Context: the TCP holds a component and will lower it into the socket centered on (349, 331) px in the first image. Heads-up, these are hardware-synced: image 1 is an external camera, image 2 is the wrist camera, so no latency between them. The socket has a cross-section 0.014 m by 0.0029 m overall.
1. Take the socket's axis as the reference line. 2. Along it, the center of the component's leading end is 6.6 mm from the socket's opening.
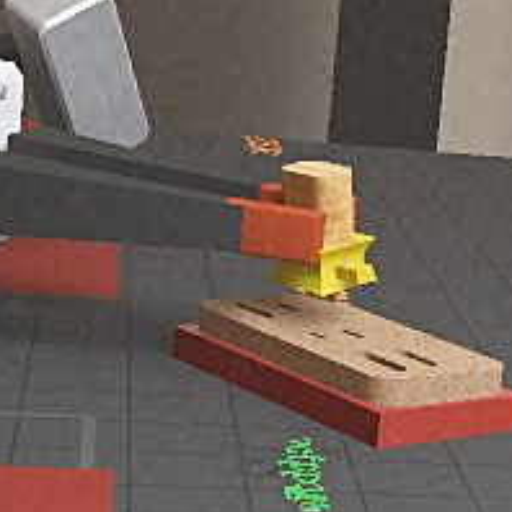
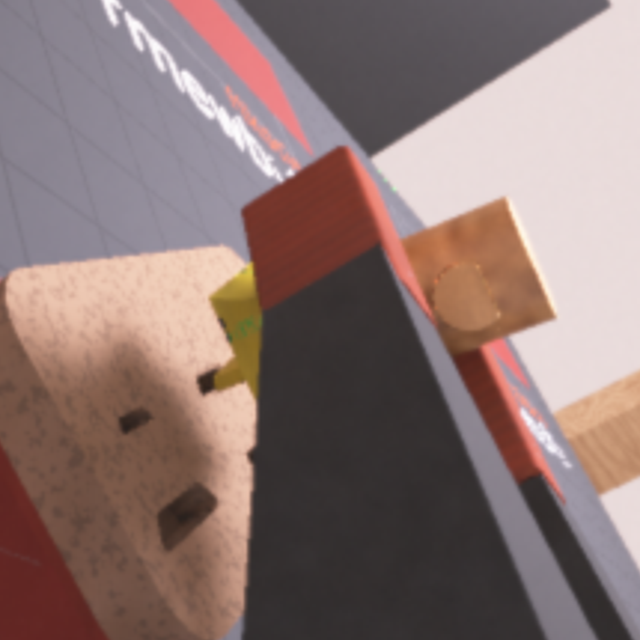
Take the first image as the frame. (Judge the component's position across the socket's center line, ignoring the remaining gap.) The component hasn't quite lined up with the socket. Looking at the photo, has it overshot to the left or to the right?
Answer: It has overshot to the left.

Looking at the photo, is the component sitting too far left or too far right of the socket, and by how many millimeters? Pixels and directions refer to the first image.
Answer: Too far left, 9 mm

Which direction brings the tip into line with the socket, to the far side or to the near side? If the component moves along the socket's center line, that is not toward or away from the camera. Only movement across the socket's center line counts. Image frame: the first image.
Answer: Near side

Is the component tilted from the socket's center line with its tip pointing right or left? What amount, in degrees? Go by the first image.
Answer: 7° right

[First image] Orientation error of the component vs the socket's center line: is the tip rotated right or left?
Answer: Right

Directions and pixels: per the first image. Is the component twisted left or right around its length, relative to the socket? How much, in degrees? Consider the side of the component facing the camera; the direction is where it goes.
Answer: 7° right

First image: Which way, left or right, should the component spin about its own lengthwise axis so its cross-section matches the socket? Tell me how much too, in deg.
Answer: 7° left

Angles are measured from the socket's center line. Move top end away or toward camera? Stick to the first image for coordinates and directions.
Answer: away
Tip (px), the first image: (322, 298)
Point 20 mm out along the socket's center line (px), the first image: (355, 264)
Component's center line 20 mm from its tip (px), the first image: (319, 233)
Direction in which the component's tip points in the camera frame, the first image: [-0.01, 0.96, 0.27]
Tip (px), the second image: (225, 372)
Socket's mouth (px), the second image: (213, 379)
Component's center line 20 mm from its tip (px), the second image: (372, 315)
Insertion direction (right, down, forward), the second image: [-0.79, 0.51, 0.34]
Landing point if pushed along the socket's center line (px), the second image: (183, 397)
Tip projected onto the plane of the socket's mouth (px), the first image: (320, 320)

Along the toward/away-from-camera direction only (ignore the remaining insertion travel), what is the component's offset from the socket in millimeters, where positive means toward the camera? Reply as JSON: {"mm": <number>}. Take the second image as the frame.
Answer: {"mm": 14}

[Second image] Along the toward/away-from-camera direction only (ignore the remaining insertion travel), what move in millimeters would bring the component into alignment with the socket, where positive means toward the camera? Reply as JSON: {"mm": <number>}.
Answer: {"mm": -14}
